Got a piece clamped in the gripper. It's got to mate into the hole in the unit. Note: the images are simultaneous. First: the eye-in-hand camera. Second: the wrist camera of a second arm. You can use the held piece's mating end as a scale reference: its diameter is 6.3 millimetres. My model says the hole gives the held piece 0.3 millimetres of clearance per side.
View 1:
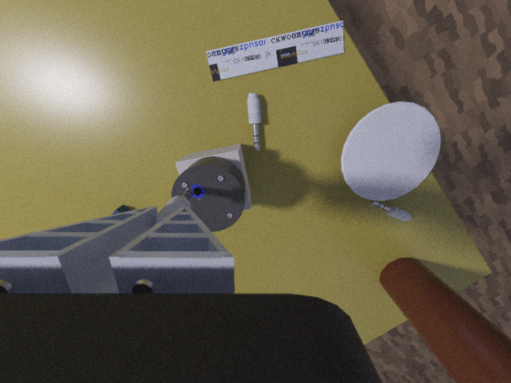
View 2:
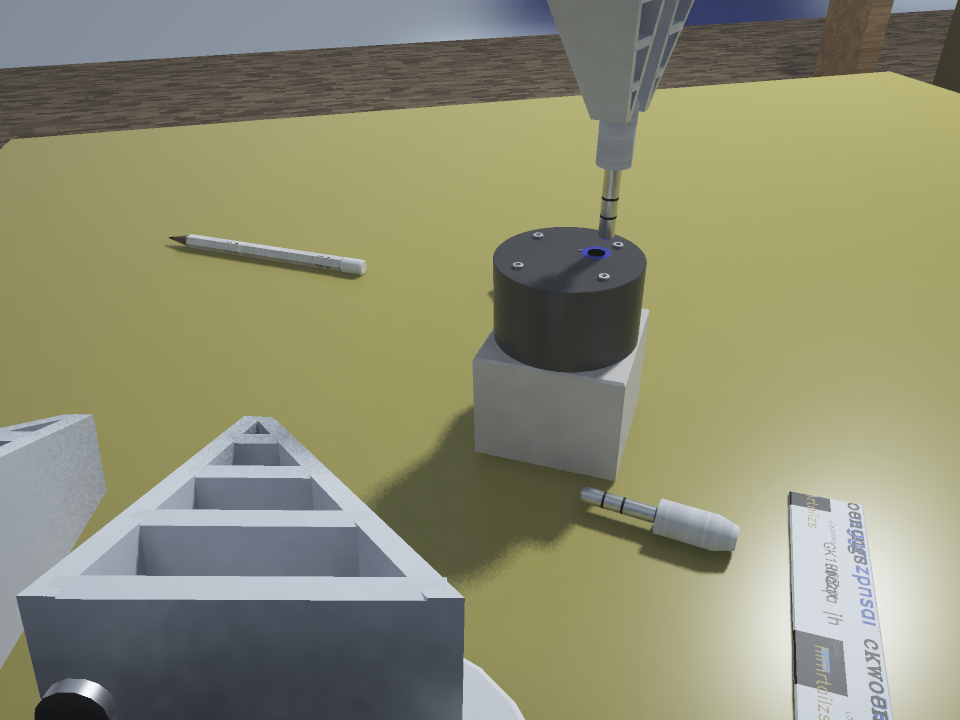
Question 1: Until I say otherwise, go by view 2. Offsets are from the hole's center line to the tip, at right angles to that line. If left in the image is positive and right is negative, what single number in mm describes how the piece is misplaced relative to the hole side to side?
-3.3 mm
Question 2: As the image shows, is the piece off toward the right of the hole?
Yes
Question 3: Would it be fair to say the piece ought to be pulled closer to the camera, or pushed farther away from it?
pulled
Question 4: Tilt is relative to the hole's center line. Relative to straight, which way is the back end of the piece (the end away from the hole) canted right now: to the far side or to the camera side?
Camera side
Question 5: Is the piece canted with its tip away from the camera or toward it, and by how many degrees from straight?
Tip away from the camera, 3°
